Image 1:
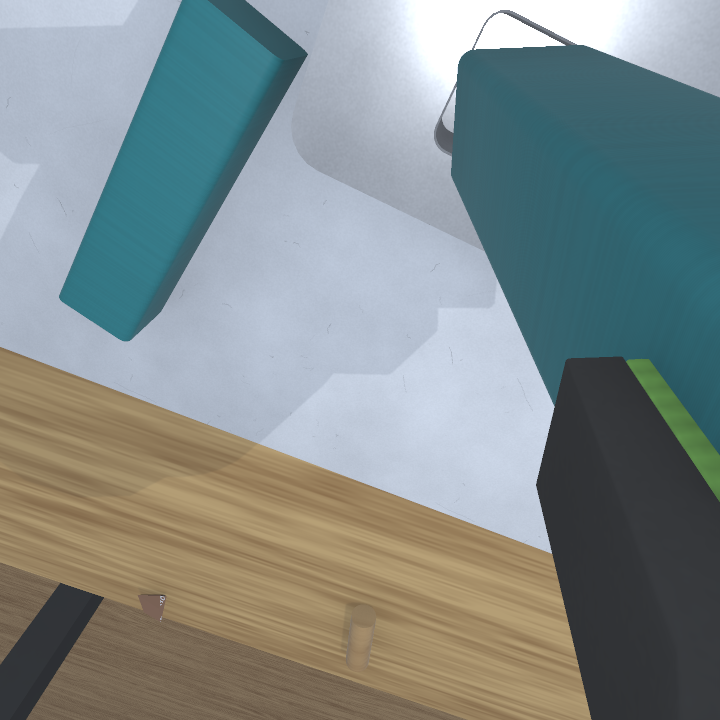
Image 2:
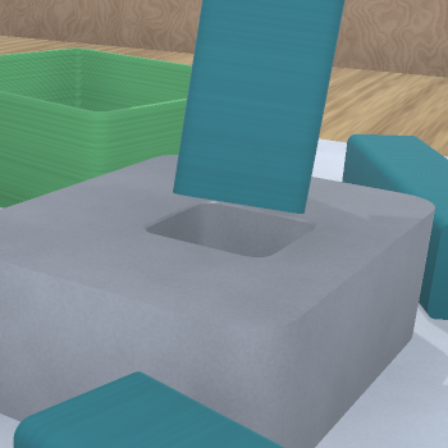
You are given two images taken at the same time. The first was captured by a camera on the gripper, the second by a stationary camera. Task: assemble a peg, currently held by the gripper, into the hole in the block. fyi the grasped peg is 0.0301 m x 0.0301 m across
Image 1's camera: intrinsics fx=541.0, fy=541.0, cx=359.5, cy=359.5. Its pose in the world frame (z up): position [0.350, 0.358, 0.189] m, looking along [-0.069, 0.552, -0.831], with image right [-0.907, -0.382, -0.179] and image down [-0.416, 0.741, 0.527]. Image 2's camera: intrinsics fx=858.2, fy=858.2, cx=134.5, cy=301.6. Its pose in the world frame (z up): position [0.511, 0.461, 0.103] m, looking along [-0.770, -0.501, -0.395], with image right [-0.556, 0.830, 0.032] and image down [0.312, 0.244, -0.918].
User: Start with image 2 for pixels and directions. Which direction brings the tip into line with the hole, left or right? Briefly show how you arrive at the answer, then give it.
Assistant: Tip at (239, 198), hole at (231, 226)
Gap along the axis ≈ 7.4 mm
Pushed straight in, it lands at (236, 227)
Its miss has a component of 5.8 px right
Scale that way ≈ 4.13 px/mm
Offset = 5.8 / 4.13 = 1.4 mm
Answer: Left
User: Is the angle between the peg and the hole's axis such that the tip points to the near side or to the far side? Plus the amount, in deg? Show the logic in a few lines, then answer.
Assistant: If it were straight, the peg would be seen about 74° from end-on
It's seen about 85° from end-on
Its rear end leans 85 - 74 = 11° to the far side, so its tip points to the near side
Answer: 11° to the near side
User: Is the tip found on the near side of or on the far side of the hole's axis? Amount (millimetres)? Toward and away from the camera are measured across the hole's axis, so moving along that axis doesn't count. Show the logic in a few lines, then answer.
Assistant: Tip at (239, 198), hole at (231, 226)
Gap along the axis ≈ 7.4 mm
Pushed straight in, it lands at (236, 227)
Its miss has a component of 0.9 px to the near side
Scale that way ≈ 1.27 px/mm
Offset = 0.9 / 1.27 = 0.7 mm
Answer: 0.7 mm to the near side
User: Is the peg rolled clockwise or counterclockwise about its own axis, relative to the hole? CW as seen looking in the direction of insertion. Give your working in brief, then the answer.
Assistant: Across its tip, its midline runs from (177, 188) to (302, 208)
Matched to the hole, that would run from (185, 187) to (297, 209)
So it's rolled about 25° counterclockwise
Answer: Counterclockwise
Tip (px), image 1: (517, 119)
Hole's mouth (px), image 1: (519, 108)
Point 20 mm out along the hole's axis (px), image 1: (525, 121)
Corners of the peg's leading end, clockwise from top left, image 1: (458, 50), (595, 44), (569, 180), (450, 185)
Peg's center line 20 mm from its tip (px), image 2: (253, 113)
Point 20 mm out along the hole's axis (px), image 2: (237, 145)
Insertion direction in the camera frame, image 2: [-0.03, 0.92, 0.39]
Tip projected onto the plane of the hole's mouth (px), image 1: (515, 115)
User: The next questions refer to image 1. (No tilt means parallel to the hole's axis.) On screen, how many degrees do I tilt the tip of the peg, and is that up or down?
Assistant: 4°, down
